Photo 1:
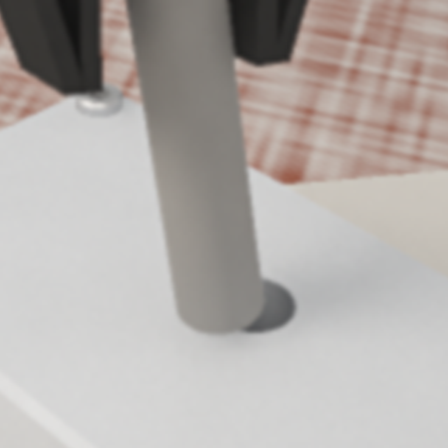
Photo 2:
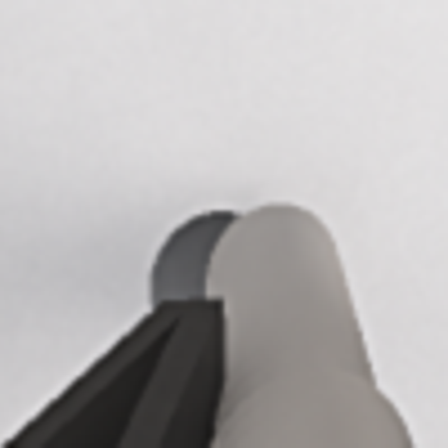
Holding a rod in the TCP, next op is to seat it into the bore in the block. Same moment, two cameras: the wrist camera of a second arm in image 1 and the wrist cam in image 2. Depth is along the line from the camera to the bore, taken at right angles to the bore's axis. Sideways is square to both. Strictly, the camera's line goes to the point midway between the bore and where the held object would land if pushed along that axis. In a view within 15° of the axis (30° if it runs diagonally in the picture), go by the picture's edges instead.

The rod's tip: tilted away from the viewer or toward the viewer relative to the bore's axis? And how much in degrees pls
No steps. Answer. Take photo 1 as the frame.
Away, 6 degrees
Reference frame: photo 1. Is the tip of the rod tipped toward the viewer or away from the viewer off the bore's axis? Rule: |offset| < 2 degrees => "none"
Away
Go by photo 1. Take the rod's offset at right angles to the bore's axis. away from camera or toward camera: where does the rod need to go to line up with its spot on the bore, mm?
away from camera, 3.2 mm
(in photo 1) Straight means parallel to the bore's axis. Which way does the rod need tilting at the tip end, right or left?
Left
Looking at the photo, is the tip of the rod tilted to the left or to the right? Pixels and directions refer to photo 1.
To the right.
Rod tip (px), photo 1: (219, 302)
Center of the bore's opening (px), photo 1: (251, 303)
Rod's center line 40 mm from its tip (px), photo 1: (178, 17)
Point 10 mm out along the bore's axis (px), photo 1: (254, 234)
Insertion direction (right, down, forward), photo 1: [0.01, 0.89, 0.45]
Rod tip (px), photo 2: (273, 276)
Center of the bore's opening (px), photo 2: (216, 284)
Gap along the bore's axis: 2.4 mm
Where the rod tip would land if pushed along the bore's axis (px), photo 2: (277, 267)
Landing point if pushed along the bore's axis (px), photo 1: (219, 318)
